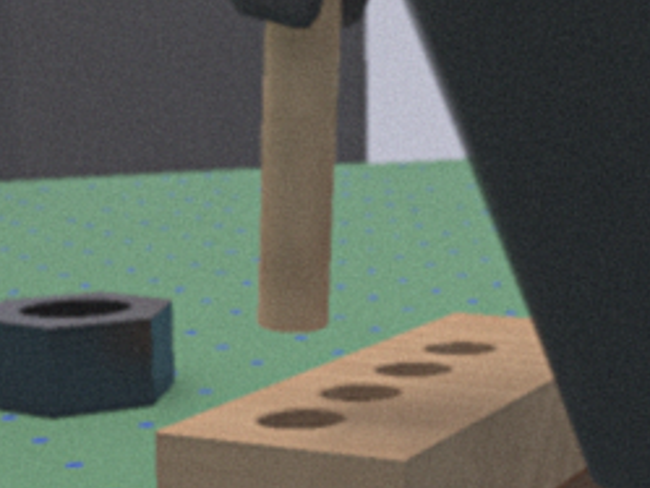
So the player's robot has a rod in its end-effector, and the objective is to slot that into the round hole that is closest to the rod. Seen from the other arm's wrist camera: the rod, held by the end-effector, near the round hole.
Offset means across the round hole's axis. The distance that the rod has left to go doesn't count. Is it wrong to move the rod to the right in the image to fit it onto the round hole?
No
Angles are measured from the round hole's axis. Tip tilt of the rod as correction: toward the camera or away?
As correction, the tip should be tilted 6° toward the camera.
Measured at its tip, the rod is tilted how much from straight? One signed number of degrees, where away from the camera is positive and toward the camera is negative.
+6°
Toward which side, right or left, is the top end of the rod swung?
right
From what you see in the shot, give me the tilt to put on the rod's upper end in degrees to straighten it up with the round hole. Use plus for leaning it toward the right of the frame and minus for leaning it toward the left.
-3°
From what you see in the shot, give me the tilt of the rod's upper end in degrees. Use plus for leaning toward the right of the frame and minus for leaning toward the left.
3°
